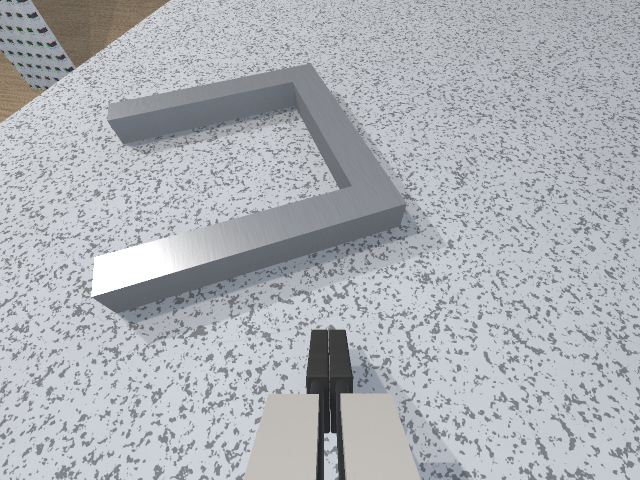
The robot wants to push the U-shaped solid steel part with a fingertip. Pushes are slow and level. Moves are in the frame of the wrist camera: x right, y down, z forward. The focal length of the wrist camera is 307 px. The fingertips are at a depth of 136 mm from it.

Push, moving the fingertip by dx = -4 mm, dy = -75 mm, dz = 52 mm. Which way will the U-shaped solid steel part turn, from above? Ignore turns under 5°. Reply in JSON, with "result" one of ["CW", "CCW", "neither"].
{"result": "CCW"}
